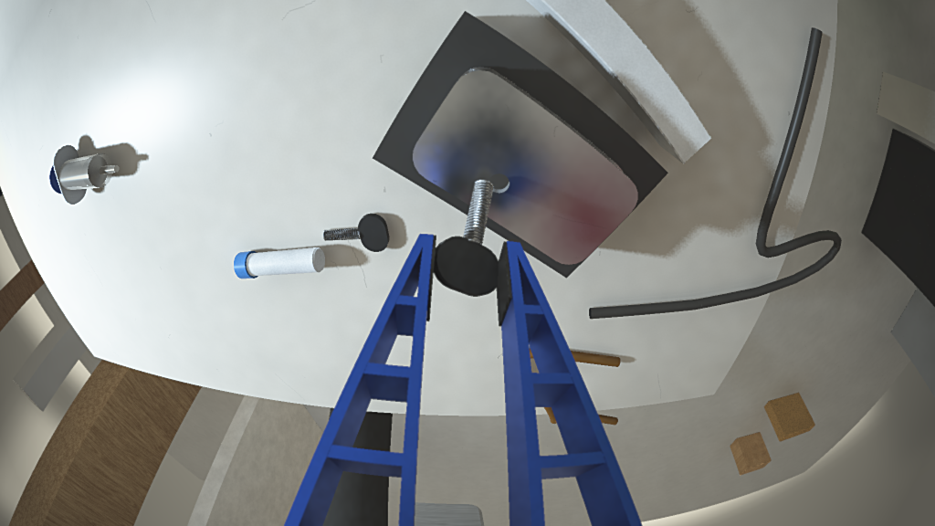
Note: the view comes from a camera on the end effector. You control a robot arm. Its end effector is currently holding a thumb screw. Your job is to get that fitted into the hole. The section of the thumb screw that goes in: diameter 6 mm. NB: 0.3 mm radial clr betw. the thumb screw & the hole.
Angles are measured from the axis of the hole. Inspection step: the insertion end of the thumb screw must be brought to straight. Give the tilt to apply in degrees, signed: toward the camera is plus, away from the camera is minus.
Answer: -33°
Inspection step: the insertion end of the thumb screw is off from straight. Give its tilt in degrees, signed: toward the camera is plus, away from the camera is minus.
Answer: 33°
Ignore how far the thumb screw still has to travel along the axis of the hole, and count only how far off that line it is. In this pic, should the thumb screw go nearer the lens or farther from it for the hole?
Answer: Farther
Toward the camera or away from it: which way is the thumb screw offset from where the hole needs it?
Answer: Toward
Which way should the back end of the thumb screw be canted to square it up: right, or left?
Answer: It should be canted right.
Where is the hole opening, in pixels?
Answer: [498, 183]
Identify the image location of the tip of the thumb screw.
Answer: [484, 184]
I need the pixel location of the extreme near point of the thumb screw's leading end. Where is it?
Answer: [482, 179]
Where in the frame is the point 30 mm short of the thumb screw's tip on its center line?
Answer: [465, 276]
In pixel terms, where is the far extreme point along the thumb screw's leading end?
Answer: [485, 190]
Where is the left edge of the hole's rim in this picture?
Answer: [488, 183]
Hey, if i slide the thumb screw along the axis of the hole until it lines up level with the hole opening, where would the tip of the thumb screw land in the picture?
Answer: [484, 181]
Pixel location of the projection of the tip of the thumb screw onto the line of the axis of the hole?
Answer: [499, 187]
